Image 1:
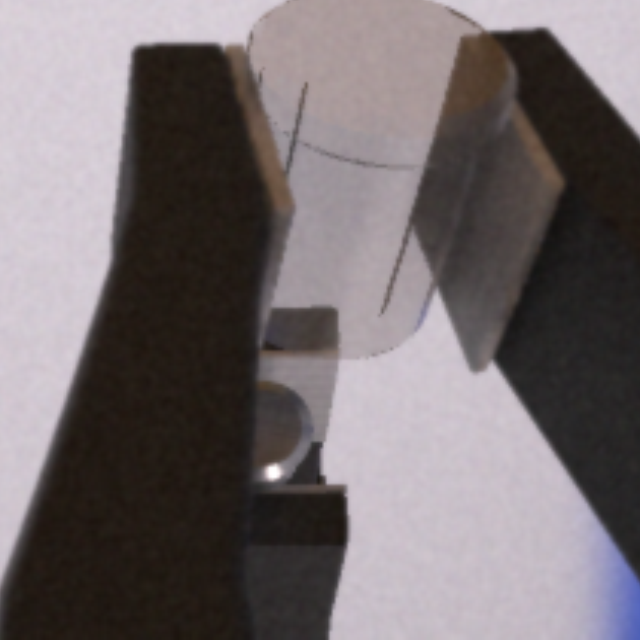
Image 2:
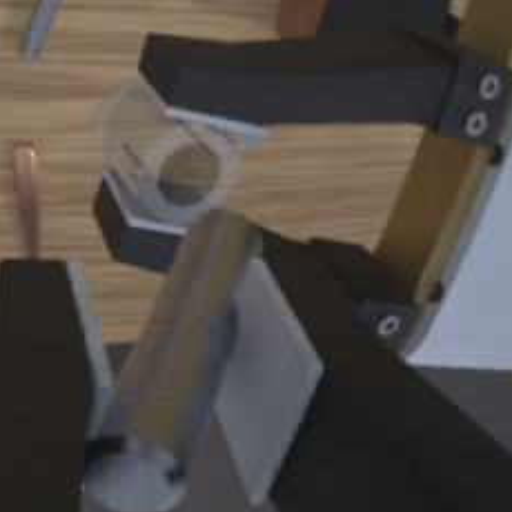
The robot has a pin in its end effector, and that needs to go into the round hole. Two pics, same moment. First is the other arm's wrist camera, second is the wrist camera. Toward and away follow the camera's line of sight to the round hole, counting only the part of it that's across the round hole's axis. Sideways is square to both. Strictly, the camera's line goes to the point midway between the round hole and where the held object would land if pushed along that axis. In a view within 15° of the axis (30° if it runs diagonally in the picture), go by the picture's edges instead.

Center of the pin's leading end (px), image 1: [260, 429]
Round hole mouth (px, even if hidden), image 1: [325, 287]
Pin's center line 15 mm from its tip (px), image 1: [255, 444]
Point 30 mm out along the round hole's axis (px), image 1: [268, 472]
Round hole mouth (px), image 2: [189, 175]
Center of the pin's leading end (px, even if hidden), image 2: [224, 239]
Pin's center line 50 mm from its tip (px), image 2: [136, 463]
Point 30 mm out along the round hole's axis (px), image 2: [256, 249]
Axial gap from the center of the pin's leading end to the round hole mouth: 28.3 mm
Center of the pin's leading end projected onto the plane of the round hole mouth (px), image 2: [164, 170]
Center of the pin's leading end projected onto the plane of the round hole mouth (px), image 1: [310, 252]
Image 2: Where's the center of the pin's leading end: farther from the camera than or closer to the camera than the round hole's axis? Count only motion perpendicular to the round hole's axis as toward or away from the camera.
Closer
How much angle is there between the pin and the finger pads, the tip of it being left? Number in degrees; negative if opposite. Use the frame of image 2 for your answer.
-29
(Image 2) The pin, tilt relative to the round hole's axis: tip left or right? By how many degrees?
Right, 27°
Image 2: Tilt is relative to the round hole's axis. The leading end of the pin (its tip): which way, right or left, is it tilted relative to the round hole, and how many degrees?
Right, 27°
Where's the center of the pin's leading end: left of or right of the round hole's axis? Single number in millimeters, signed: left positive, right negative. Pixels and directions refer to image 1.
2.3
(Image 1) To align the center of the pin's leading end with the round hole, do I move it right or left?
Right
